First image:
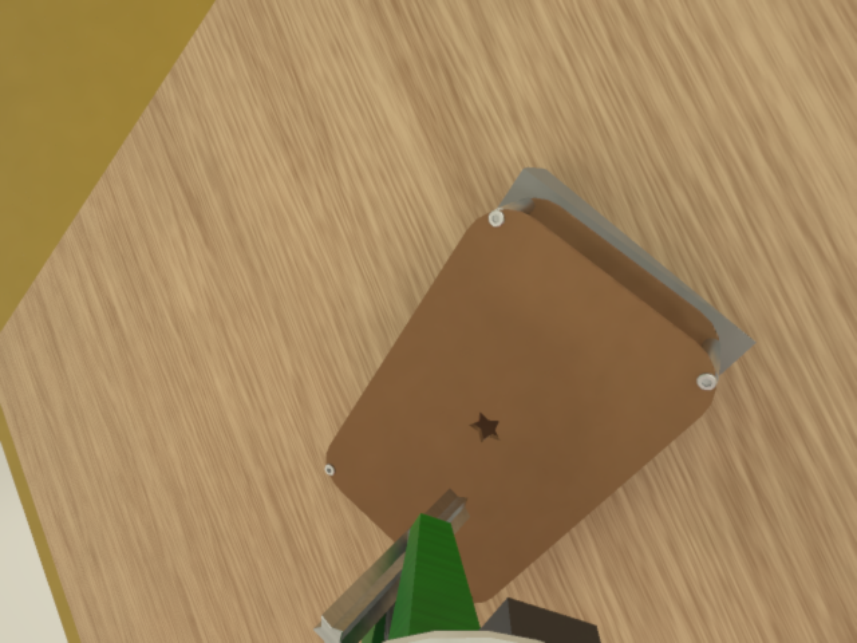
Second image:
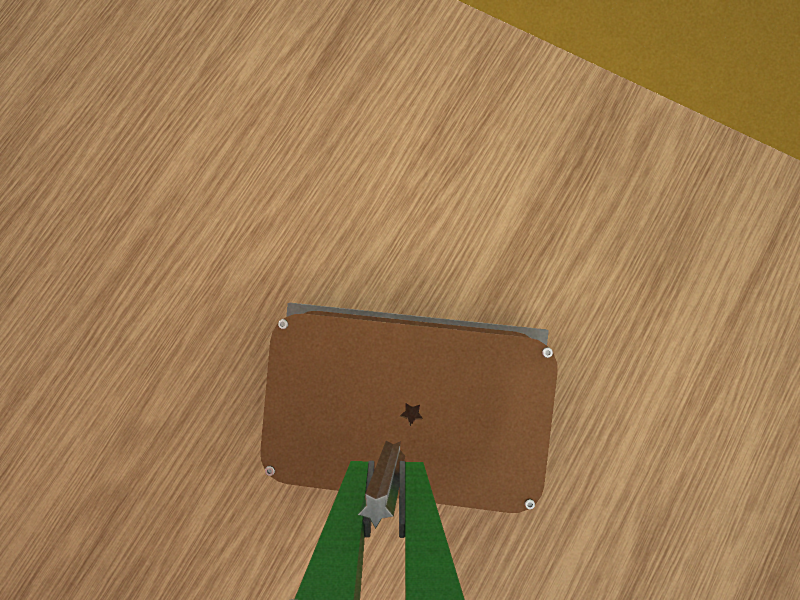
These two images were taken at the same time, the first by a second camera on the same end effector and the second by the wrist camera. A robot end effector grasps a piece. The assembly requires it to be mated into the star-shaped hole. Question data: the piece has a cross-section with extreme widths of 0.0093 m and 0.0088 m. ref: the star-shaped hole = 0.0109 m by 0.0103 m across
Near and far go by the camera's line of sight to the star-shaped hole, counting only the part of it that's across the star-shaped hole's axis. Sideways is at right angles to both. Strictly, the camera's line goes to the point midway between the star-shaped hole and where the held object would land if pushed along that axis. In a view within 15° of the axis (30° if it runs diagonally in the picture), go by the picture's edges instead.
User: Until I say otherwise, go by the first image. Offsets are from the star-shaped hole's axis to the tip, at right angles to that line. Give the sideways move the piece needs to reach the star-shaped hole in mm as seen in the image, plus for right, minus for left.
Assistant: -6.6 mm
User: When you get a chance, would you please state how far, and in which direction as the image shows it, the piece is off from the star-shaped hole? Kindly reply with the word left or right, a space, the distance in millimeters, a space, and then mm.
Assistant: right 6.6 mm
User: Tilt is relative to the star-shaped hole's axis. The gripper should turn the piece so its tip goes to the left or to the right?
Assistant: So the tip goes to the left.
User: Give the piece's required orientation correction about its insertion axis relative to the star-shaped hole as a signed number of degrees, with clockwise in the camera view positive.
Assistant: 5°
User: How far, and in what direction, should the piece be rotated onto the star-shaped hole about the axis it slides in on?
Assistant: 5 degrees clockwise
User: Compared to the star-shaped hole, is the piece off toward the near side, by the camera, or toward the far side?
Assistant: Toward the far side, 5.9 mm.
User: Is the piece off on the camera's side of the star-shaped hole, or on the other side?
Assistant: the other side
